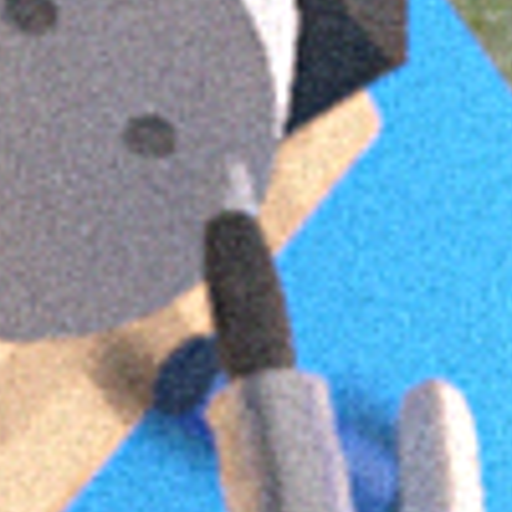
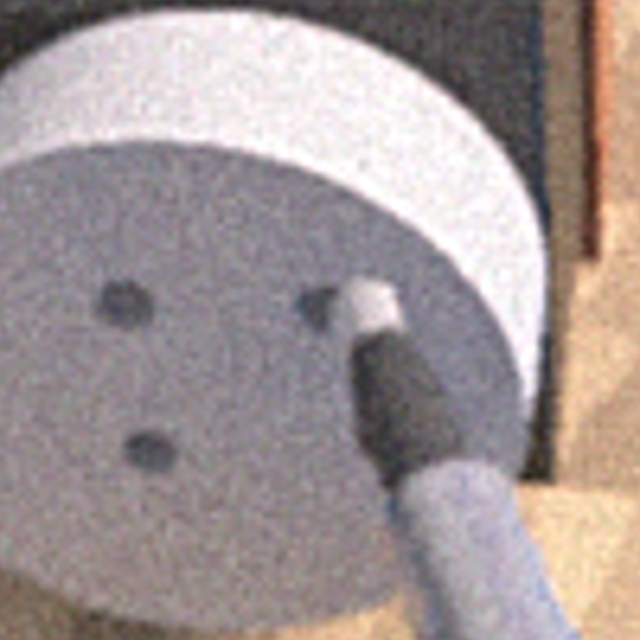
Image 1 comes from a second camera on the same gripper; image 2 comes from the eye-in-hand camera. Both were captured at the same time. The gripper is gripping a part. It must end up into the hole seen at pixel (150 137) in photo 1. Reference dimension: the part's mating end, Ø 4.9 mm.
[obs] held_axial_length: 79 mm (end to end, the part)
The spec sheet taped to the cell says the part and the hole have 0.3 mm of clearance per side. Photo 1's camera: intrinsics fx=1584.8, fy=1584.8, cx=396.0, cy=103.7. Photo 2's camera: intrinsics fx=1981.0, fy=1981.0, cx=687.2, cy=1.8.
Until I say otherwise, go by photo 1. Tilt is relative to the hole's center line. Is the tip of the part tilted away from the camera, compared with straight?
No
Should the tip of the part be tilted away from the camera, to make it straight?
Yes
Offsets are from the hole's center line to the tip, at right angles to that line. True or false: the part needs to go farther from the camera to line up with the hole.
True
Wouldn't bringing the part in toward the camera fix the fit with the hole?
No
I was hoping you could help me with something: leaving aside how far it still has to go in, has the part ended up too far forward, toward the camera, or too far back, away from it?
forward
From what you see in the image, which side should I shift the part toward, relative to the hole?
The left
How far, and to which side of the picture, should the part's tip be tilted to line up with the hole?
18° to the right
